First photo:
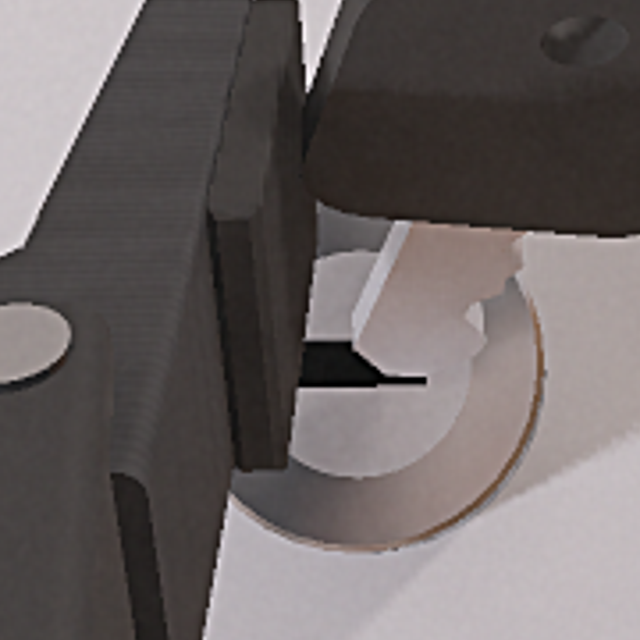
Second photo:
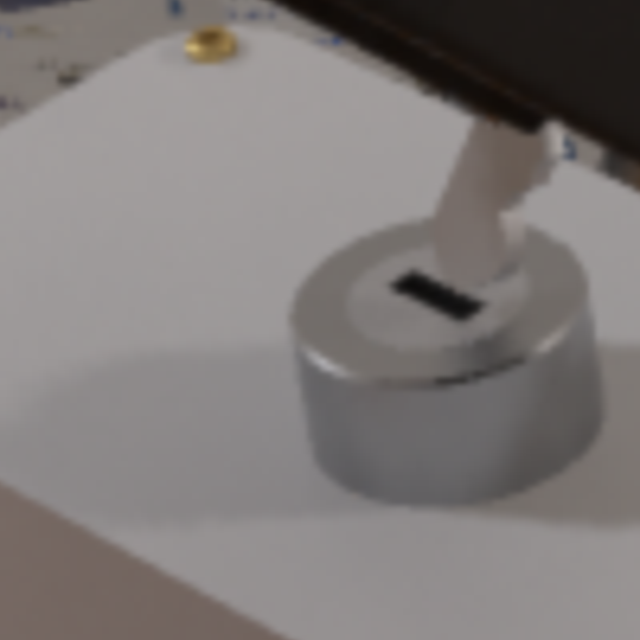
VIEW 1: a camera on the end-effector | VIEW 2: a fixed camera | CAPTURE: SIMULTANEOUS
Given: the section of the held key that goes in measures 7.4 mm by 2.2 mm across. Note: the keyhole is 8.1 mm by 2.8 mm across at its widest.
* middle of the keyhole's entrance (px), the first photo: (359, 363)
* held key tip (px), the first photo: (404, 359)
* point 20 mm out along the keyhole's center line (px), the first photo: (325, 331)
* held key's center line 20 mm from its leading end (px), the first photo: (495, 182)
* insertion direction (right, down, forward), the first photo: [0.00, 0.23, 0.97]
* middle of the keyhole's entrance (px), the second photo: (437, 296)
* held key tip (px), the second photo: (459, 282)
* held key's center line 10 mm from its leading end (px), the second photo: (508, 169)
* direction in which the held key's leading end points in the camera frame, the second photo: [-0.33, 0.88, 0.33]
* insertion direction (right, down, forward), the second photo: [0.16, 0.92, 0.37]
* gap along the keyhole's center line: 2.3 mm
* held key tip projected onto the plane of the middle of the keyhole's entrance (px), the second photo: (463, 309)
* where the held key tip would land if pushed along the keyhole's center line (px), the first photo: (406, 362)
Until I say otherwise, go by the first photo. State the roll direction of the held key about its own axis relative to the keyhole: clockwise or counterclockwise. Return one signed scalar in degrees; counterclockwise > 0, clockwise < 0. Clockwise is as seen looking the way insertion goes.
0
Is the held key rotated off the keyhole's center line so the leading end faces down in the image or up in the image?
down
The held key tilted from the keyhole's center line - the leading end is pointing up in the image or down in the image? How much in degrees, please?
22° down
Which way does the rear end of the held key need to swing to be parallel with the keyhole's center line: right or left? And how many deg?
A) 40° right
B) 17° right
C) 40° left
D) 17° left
D
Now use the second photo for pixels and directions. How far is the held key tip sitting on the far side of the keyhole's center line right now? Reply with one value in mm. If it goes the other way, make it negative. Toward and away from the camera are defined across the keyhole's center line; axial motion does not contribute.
-2.2
